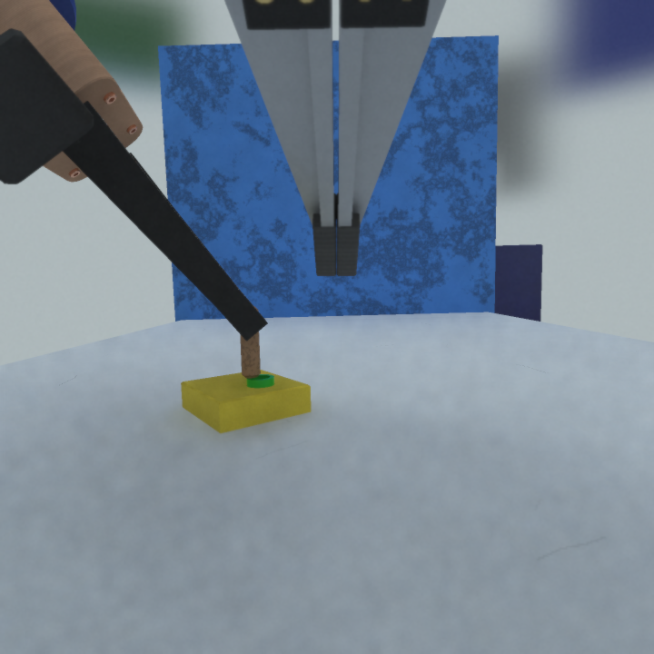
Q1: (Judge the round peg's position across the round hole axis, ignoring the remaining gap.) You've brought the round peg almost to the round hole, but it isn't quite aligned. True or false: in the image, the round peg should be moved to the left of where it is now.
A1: False
